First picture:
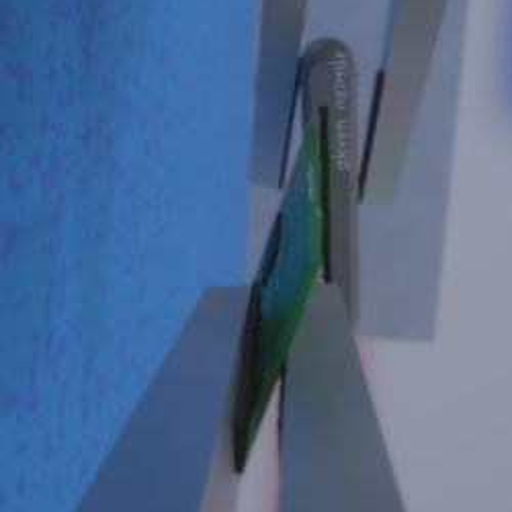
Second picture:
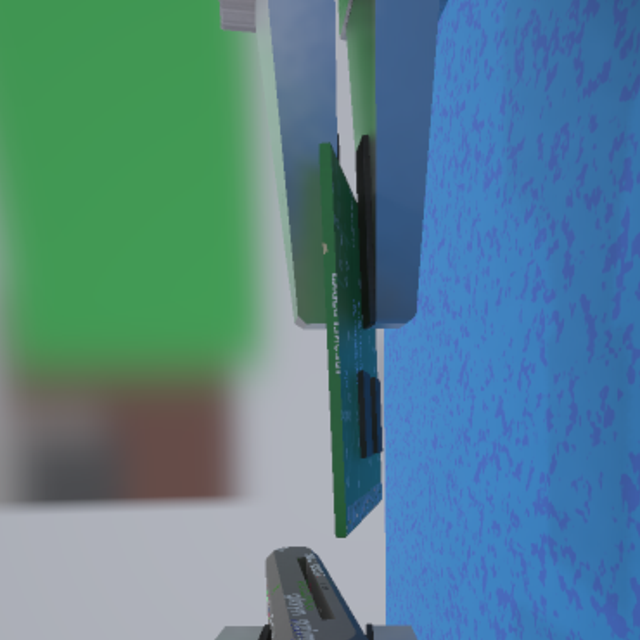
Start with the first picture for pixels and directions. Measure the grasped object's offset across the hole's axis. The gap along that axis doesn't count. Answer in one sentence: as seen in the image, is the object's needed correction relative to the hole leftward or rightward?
Its needed correction is rightward.
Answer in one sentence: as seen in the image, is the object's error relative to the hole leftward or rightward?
Its error is leftward.
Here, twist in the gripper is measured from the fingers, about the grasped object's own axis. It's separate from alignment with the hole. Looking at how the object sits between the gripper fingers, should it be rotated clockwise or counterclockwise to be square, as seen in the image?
Counterclockwise
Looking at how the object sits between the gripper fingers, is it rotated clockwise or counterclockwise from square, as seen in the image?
Clockwise
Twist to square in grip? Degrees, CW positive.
-20°
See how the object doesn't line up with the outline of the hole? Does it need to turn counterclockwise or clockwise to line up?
counterclockwise
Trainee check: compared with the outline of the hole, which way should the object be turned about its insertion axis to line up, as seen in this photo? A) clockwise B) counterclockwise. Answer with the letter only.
B
